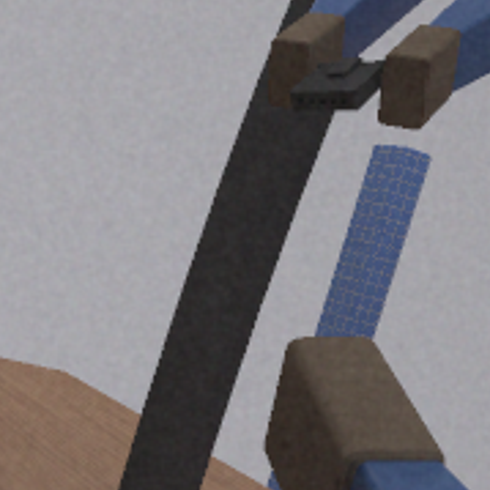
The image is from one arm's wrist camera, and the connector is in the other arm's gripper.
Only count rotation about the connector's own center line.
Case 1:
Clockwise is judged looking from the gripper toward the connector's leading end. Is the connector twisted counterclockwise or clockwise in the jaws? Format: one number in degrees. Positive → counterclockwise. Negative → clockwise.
-10

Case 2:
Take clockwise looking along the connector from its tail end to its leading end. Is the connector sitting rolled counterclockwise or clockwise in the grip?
Clockwise
